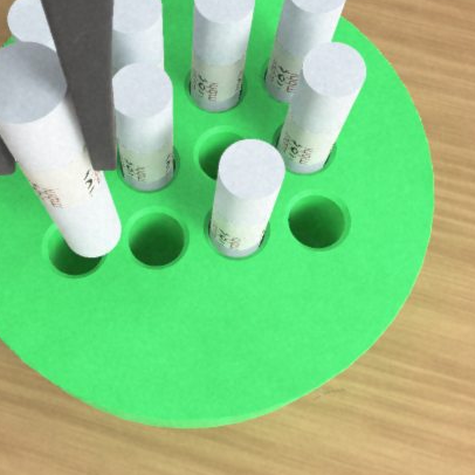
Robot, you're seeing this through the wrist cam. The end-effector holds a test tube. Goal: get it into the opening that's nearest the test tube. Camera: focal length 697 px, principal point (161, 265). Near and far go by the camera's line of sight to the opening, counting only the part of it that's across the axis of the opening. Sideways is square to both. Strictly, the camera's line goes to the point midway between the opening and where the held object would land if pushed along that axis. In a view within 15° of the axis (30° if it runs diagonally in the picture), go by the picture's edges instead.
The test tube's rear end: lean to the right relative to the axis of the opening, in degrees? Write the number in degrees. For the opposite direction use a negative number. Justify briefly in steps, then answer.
Lower end at (93, 231)
50 mm back along its center line: (58, 157)
If it were straight, that would be at (67, 156)
The difference has a component of 8.7 px to the left
At about 4.59 px/mm, that's 8.7 / 4.59 = 1.9 mm
Its rear end leans asin(1.9 / 50) = 2° that way, so its lower end points to the right
Answer: -2

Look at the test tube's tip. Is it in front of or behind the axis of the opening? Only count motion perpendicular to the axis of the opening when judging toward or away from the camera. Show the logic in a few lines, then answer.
Lower end at (93, 231), opening at (75, 246)
Gap along the axis ≈ 15.1 mm
Pushed straight in, it lands at (99, 247)
Its miss has a component of 9.6 px toward the viewer
Scale that way ≈ 3.07 px/mm
Offset = 9.6 / 3.07 = 3.1 mm
Answer: In front

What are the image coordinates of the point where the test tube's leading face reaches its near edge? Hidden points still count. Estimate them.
(102, 253)

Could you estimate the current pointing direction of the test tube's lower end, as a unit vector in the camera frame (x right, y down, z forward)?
[0.06, 0.28, 0.96]

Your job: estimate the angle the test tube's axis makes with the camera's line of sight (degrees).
21°

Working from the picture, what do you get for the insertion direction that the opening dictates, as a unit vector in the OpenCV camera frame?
[0.02, 0.28, 0.96]

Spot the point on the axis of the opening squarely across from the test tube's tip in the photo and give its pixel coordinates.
(67, 230)
